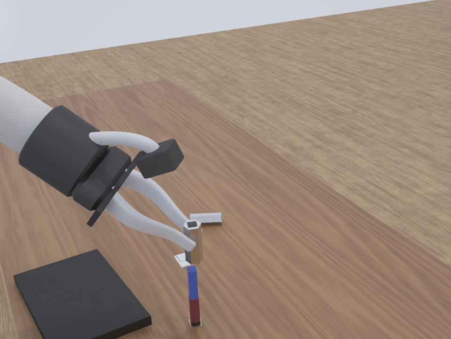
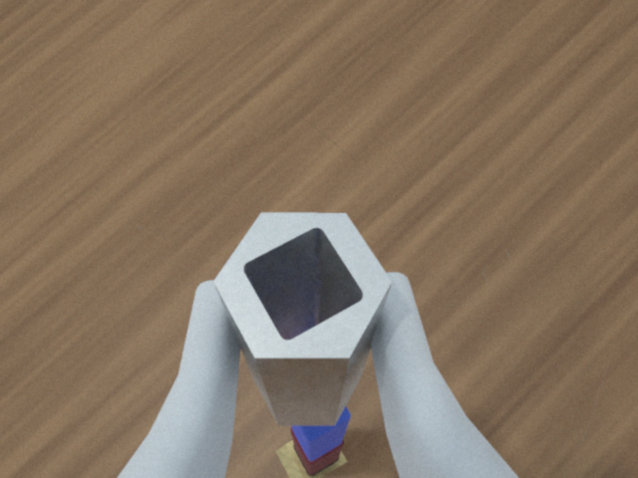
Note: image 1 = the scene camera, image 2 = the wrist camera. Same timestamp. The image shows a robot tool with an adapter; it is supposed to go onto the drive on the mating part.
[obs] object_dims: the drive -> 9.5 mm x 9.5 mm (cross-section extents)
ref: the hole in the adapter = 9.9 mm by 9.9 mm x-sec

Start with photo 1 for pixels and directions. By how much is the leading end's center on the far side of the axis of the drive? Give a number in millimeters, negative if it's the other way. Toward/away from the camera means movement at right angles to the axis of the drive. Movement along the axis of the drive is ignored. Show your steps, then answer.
Leading end at (194, 259), drive at (191, 269)
Gap along the axis ≈ 12.9 mm
Pushed straight on, it lands at (195, 268)
Its miss has a component of 0.5 px away from the camera
Scale that way ≈ 0.61 px/mm
Offset = 0.5 / 0.61 = 0.8 mm
Answer: 0.8
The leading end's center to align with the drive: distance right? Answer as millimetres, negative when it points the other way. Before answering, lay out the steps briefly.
Leading end at (194, 259), drive at (191, 269)
Gap along the axis ≈ 12.9 mm
Pushed straight on, it lands at (195, 268)
Its miss has a component of 3.3 px right
Scale that way ≈ 0.92 px/mm
Offset = 3.3 / 0.92 = 3.6 mm
Answer: -3.6
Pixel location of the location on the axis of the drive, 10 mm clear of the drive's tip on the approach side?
(191, 262)
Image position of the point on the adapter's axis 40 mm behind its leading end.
(192, 229)
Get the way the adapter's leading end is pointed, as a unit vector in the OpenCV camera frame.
[0.02, 0.85, 0.53]
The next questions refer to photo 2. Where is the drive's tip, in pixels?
(318, 407)
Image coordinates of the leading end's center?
(306, 377)
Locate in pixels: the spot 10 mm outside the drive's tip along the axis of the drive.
(318, 397)
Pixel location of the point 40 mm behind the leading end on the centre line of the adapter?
(303, 302)
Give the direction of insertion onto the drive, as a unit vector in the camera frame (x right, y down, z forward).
[0.00, 0.43, 0.90]
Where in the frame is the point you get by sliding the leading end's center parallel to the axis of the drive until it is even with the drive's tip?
(307, 391)
